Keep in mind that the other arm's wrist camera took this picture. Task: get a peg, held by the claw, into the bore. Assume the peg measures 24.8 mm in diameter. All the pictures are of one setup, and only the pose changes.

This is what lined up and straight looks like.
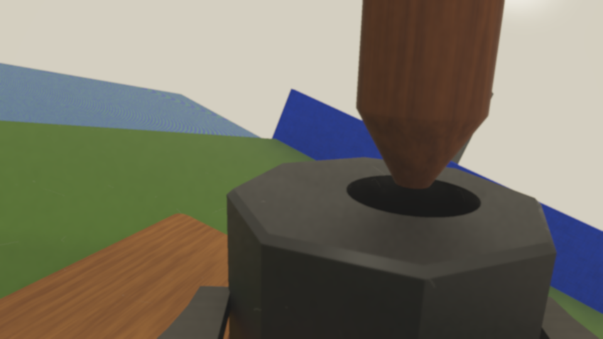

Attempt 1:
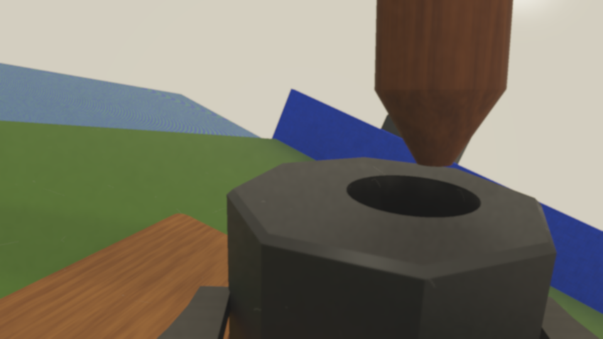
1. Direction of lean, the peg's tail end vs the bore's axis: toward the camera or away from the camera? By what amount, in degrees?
5° away

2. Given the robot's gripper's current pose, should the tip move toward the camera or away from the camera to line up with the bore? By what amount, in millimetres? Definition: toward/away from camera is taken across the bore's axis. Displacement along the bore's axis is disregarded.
2.4 mm toward

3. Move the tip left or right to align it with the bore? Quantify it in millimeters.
3.8 mm left
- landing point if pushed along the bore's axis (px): [430, 192]
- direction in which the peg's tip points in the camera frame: [0.01, 0.98, 0.18]
